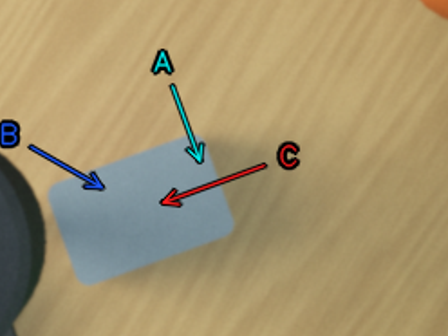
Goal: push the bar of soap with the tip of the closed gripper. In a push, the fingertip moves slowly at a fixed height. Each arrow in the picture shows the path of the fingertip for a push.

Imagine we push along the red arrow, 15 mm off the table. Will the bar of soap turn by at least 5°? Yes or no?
No
